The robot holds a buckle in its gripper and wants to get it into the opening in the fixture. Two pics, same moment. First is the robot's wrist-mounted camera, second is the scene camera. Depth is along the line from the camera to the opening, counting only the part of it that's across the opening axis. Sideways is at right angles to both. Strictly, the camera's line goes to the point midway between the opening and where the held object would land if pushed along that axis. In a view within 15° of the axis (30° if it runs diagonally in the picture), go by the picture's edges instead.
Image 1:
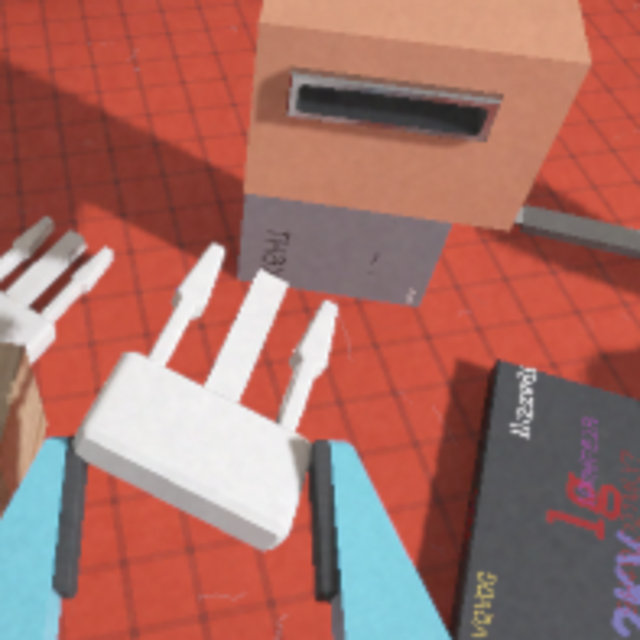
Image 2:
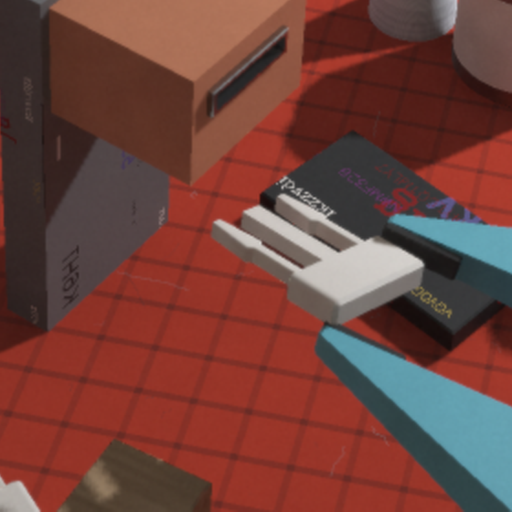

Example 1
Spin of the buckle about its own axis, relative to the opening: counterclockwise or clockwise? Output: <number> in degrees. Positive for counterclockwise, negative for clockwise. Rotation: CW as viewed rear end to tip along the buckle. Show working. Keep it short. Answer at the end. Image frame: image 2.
Across its tip, its midline runs from (247, 223) to (249, 207)
Matched to the opening, that would run from (248, 222) to (247, 208)
So it's rolled about 15° clockwise
Final answer: -15
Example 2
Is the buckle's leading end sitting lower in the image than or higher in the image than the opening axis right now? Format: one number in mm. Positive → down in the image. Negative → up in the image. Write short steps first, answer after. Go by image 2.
Tip at (248, 215), opening at (251, 72)
Gap along the axis ≈ 10.0 mm
Pushed straight in, it lands at (213, 196)
Its miss has a component of 128.2 px down in the image
Scale that way ≈ 4.39 px/mm
Offset = 128.2 / 4.39 = 29.2 mm
Final answer: 29.2
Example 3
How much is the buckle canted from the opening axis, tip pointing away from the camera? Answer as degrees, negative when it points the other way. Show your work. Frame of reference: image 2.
If it were straight, the buckle would be seen about 67° from end-on
It's seen about 54° from end-on
Its rear end leans 67 - 54 = 13° toward the camera, so its tip points away from the camera
Final answer: 13
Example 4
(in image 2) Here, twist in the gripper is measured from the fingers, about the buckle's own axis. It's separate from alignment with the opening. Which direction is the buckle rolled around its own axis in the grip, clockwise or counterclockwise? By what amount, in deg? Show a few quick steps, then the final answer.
Across its tip, its midline runs from (247, 223) to (249, 207)
Square in the fingers, that would run from (249, 222) to (247, 208)
So it's rolled about 18° clockwise
Final answer: 18° clockwise
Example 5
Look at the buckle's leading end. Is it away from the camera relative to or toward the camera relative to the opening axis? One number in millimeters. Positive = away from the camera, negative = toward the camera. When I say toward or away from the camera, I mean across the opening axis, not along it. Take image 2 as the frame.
14.2
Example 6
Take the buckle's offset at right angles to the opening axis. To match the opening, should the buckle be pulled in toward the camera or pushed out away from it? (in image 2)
Pulled in
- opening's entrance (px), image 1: (389, 110)
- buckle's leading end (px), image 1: (270, 282)
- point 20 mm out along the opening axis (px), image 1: (384, 212)
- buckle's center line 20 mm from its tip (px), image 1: (231, 369)
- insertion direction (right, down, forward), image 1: [0.17, -0.77, 0.61]
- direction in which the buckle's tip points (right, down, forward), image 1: [0.34, -0.63, 0.70]
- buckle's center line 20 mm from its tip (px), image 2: (309, 252)
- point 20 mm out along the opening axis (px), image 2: (323, 108)
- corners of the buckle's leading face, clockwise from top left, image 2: (212, 222), (284, 193), (282, 208), (210, 238)
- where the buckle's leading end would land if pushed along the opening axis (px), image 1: (277, 237)
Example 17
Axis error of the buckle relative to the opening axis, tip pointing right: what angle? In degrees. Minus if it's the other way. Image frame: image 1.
10
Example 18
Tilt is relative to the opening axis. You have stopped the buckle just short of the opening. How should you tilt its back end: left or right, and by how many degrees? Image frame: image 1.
Right, 10°
